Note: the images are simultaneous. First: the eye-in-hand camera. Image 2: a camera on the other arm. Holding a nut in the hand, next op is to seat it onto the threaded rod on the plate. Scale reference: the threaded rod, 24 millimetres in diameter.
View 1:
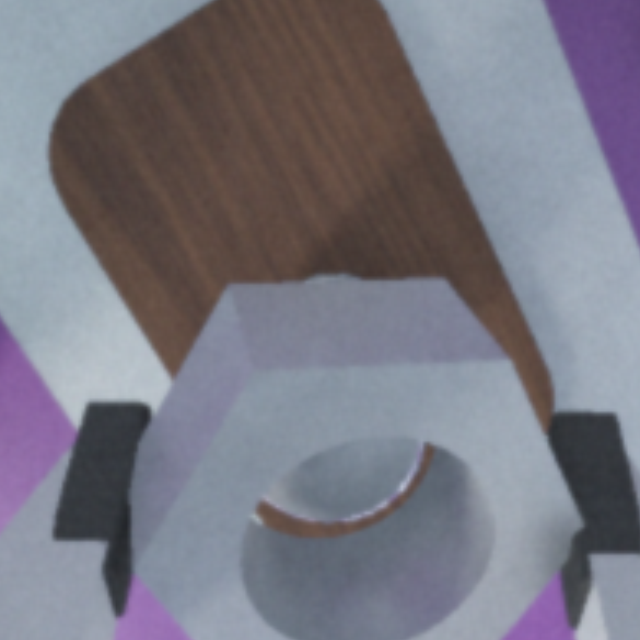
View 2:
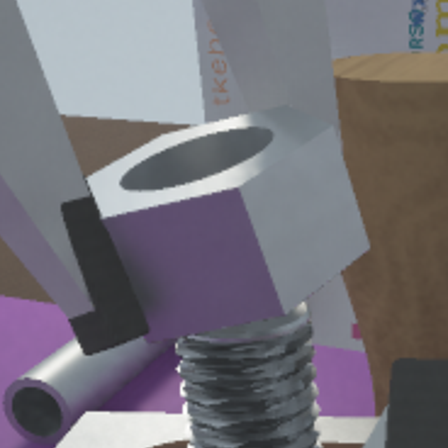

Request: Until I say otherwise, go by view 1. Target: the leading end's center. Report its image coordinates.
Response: (330, 446)
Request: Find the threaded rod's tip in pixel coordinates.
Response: (327, 437)
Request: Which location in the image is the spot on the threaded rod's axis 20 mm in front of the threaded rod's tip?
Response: (322, 509)
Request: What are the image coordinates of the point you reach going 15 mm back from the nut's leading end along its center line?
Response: (358, 520)
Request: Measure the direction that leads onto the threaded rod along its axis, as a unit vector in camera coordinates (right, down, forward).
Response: [0.03, -0.43, 0.90]
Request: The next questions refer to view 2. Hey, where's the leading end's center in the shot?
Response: (242, 277)
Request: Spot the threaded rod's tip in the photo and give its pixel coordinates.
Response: (242, 311)
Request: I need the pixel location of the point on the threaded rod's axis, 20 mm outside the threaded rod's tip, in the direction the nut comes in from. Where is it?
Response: (230, 191)
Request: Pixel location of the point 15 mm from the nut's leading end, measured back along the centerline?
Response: (209, 191)
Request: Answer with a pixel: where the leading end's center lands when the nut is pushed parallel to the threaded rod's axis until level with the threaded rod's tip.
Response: (245, 312)
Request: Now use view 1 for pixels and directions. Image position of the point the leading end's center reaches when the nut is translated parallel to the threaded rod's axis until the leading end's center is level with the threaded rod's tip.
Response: (331, 427)
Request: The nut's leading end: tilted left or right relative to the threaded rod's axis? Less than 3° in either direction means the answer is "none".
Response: left
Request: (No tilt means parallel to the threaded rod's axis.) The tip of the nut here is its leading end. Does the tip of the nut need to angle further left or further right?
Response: Further right
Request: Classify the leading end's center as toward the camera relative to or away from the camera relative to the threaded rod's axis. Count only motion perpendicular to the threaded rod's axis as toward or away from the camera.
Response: toward
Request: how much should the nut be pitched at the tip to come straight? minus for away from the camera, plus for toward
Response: -7°
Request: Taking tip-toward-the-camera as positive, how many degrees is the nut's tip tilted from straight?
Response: 7 degrees
